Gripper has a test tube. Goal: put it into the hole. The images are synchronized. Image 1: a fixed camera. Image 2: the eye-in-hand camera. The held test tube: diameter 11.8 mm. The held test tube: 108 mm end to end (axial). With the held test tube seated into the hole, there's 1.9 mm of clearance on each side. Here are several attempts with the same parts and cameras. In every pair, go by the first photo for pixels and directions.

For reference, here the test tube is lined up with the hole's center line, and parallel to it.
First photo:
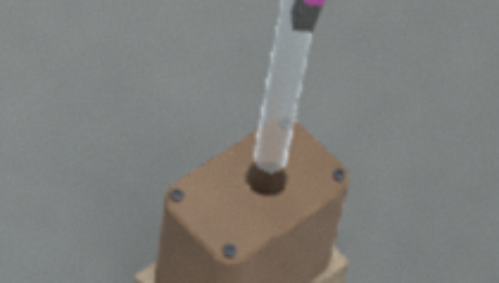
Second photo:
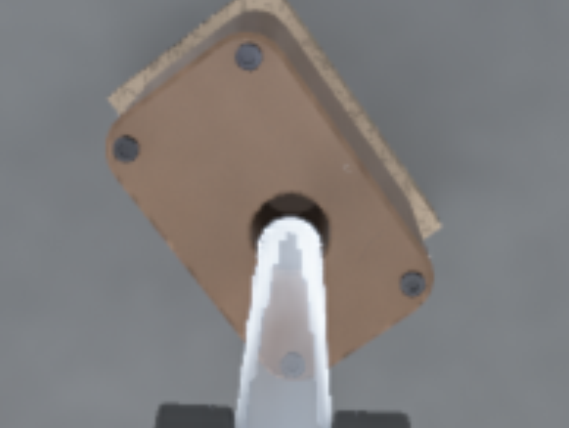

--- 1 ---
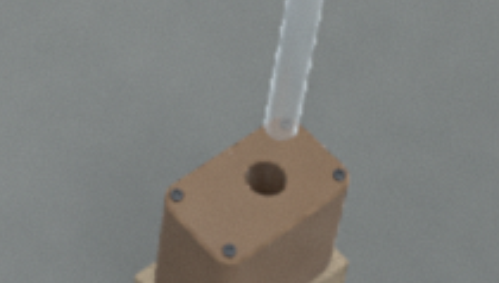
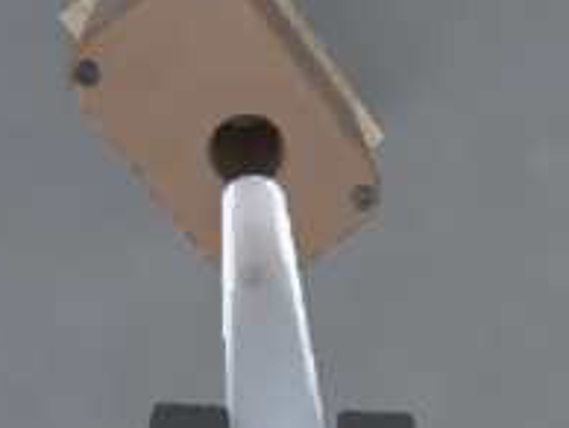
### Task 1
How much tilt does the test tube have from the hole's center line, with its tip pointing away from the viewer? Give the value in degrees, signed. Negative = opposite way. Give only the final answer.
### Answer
0
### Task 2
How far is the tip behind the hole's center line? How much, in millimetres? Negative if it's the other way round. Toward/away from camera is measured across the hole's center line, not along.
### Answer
0.9
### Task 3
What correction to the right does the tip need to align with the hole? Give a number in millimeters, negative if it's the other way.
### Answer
-1.6
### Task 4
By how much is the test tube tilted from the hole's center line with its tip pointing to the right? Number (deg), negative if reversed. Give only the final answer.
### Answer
0

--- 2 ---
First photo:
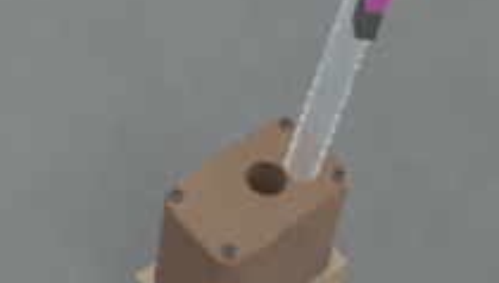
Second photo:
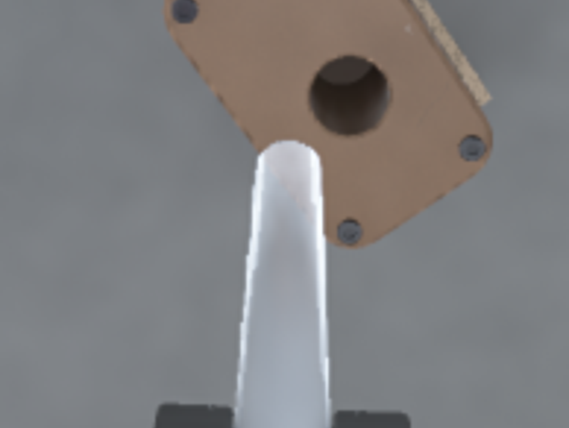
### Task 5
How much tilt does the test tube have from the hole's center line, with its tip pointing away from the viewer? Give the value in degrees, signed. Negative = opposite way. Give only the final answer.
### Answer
-2
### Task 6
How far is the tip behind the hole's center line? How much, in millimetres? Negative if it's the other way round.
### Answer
-8.8
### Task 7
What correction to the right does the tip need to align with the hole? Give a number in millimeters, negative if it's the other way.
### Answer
-11.5
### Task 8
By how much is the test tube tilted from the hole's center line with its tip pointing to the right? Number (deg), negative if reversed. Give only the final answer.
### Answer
-6
